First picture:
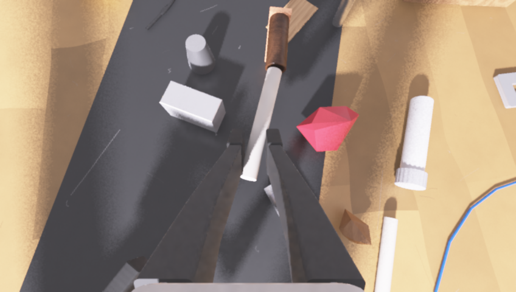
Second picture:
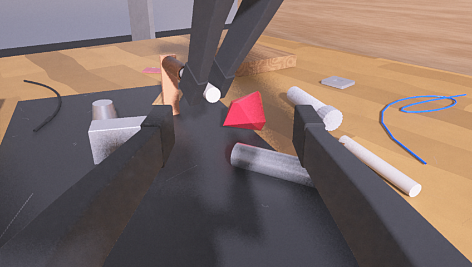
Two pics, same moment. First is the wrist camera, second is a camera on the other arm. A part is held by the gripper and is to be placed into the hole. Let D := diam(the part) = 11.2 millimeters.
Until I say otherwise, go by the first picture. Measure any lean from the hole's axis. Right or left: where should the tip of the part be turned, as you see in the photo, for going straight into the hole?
left
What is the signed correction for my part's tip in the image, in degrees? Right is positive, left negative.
-8°
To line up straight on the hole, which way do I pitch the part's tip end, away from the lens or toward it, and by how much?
Toward the lens, 5°
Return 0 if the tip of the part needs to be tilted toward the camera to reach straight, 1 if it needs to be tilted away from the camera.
0
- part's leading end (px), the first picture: (274, 71)
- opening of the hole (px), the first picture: (275, 69)
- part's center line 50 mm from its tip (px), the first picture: (259, 131)
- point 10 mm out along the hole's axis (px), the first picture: (274, 80)
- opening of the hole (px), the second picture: (184, 73)
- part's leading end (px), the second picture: (185, 73)
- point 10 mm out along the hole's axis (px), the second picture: (189, 76)
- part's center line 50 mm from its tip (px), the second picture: (200, 85)
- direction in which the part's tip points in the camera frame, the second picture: [-0.38, -0.33, 0.87]
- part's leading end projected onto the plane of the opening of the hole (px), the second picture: (184, 73)
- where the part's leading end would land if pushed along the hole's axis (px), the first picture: (274, 68)
